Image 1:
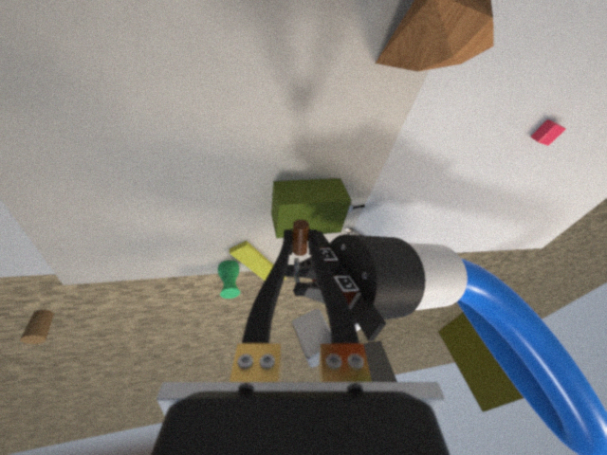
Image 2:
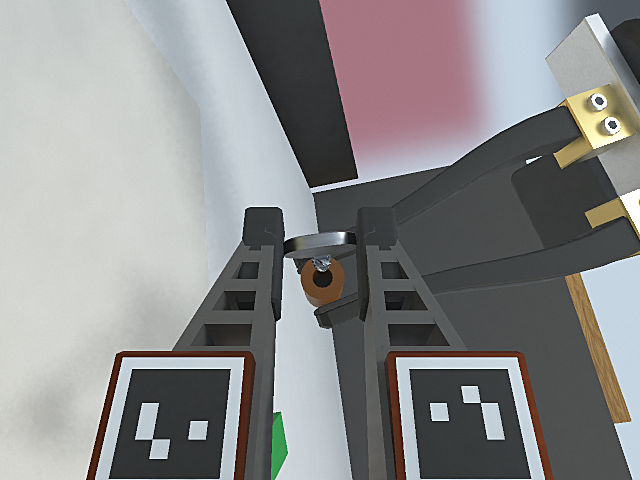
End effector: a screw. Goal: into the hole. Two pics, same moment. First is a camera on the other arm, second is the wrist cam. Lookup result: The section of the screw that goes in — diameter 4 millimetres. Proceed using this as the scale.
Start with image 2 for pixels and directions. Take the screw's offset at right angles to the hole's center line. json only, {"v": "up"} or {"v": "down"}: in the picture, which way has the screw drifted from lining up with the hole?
{"v": "up"}
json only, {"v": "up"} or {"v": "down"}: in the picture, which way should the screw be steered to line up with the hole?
{"v": "down"}
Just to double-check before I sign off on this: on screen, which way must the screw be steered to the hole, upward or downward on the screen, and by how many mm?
Downward, 2 mm
